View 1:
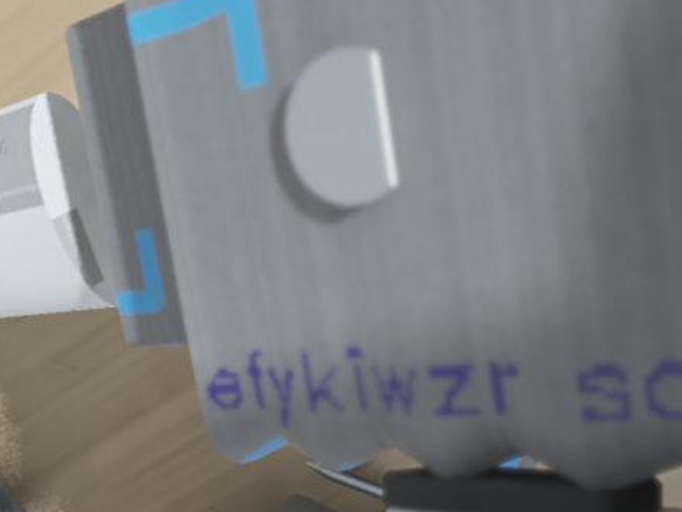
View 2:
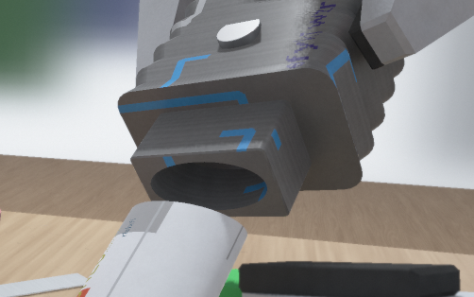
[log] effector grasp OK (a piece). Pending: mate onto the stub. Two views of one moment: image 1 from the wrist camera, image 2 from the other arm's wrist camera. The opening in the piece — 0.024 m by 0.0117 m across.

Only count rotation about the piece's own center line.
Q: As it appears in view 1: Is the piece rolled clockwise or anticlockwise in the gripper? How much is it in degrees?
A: 15° anticlockwise
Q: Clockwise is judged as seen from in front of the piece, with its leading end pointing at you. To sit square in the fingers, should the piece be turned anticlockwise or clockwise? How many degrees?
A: 15° anticlockwise
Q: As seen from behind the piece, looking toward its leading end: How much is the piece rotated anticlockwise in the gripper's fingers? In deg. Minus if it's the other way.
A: 15
